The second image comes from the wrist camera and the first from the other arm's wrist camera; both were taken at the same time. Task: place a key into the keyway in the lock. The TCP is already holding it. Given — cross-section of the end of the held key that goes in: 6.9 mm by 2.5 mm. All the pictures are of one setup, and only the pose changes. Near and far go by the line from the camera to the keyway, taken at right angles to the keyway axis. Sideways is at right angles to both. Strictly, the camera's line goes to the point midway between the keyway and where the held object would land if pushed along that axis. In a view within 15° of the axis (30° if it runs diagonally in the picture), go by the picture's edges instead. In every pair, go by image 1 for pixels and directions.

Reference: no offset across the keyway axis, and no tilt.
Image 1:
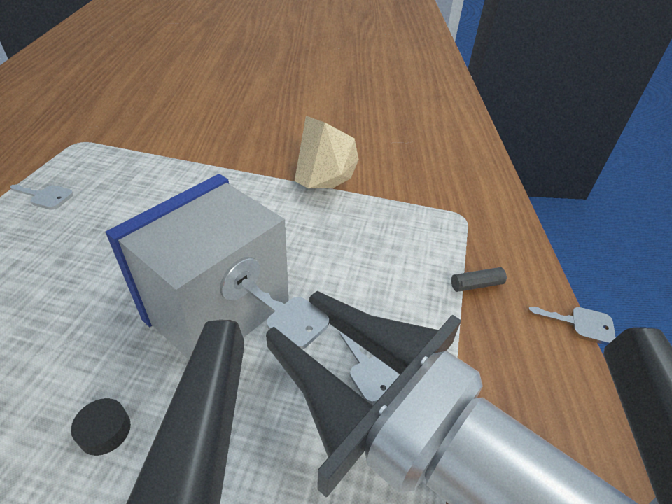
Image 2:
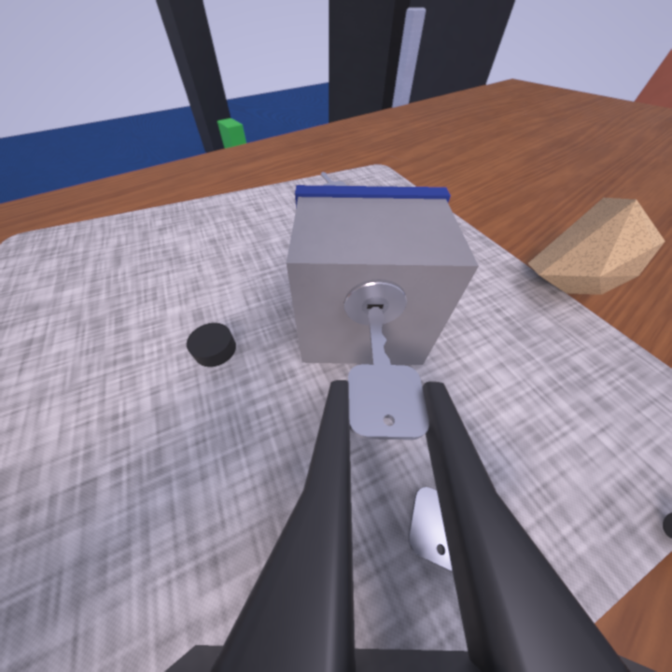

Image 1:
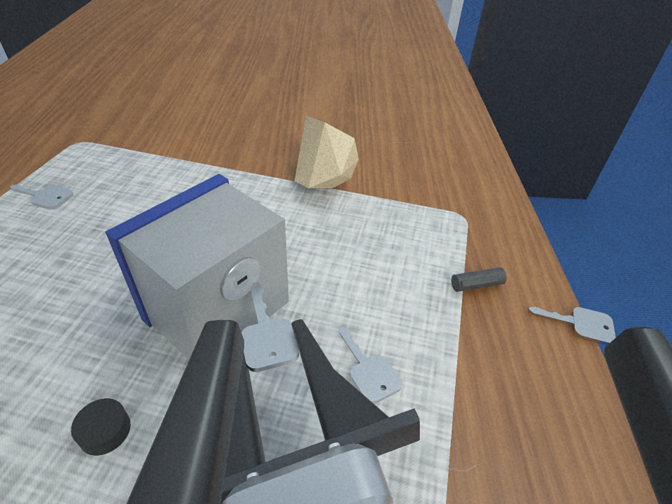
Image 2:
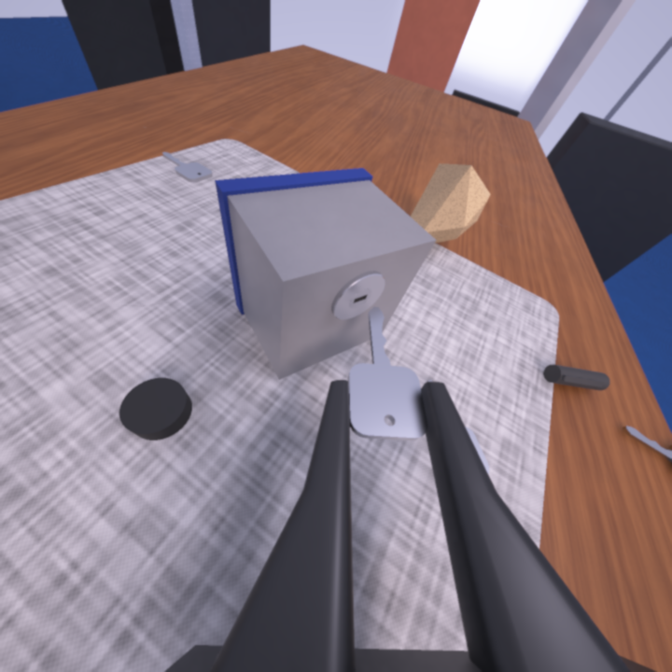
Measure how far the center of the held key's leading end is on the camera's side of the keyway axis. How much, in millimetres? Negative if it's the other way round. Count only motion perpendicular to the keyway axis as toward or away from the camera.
-2.0

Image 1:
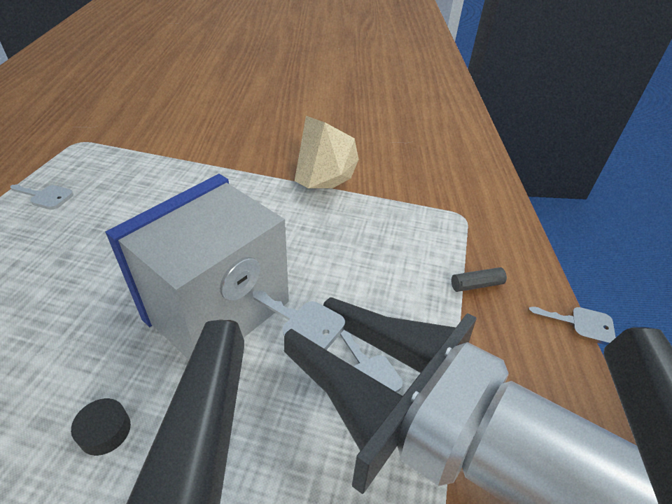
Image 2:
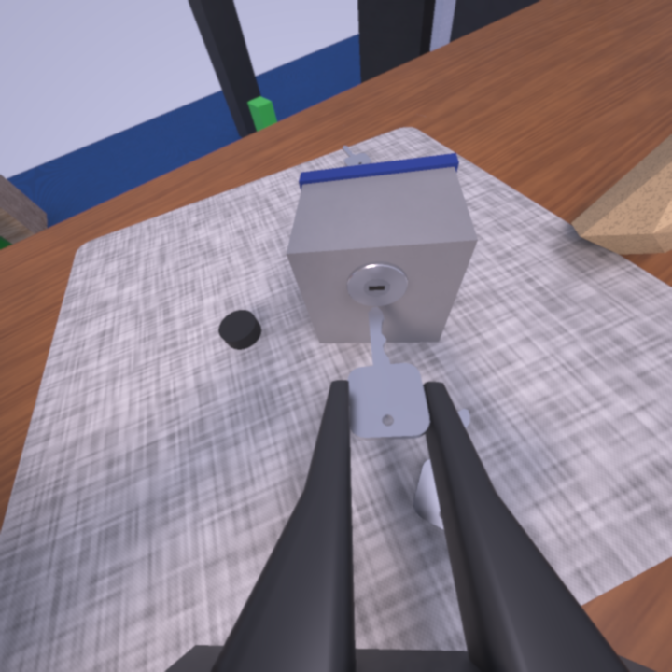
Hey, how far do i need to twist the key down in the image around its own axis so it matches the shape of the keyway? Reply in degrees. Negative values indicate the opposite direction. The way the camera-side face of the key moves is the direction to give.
-4
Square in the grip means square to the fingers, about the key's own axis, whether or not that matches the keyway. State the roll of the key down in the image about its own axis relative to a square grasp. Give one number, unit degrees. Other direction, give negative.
12
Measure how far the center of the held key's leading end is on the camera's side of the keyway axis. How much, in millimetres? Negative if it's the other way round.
-1.1

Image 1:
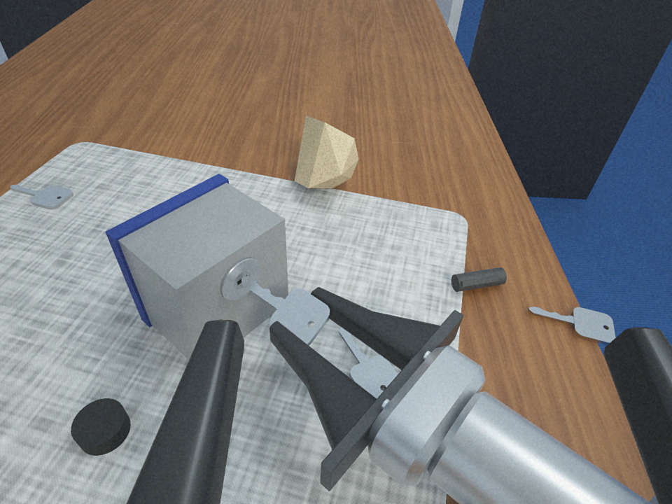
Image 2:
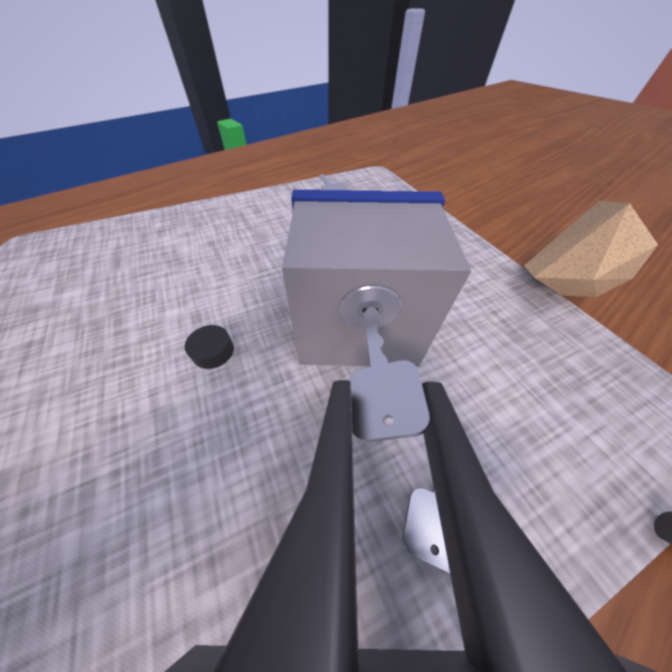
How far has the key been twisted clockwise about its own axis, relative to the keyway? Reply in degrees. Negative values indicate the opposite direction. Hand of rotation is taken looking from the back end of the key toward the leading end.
-22
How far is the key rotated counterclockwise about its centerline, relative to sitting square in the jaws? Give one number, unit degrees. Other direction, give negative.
22
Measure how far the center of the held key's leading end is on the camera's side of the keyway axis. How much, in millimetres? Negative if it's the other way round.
2.0

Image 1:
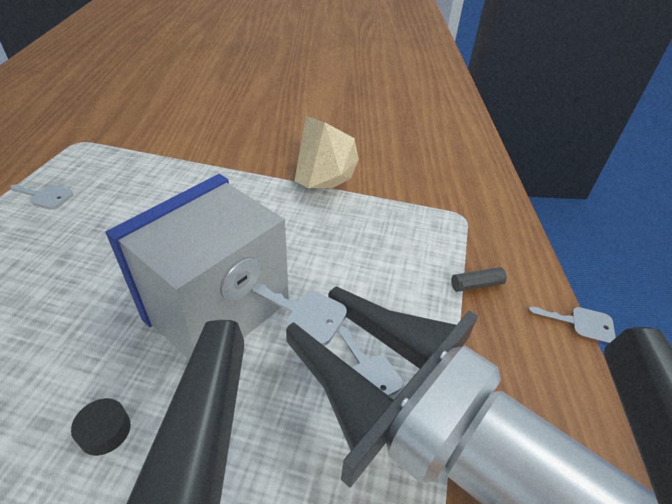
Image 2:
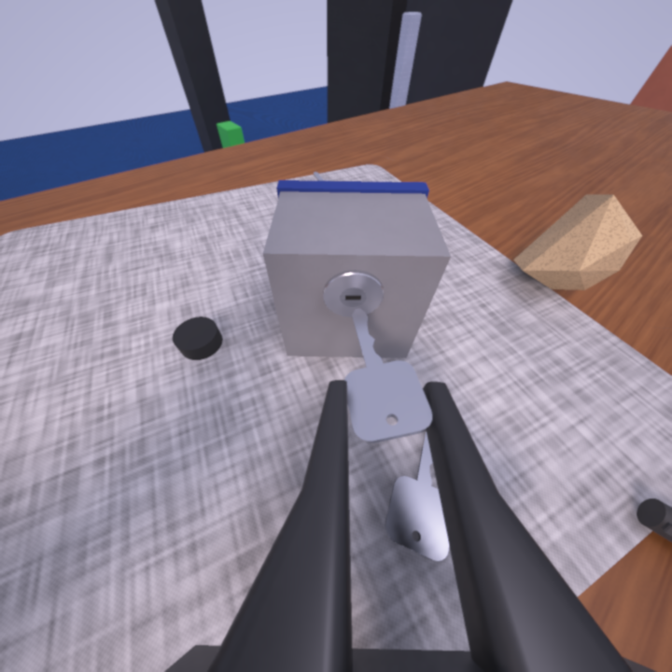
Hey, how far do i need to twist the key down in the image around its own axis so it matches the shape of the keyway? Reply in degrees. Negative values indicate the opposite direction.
-10
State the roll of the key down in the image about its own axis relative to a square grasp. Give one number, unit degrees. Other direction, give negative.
10
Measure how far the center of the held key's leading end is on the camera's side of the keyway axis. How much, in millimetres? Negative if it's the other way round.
-2.3
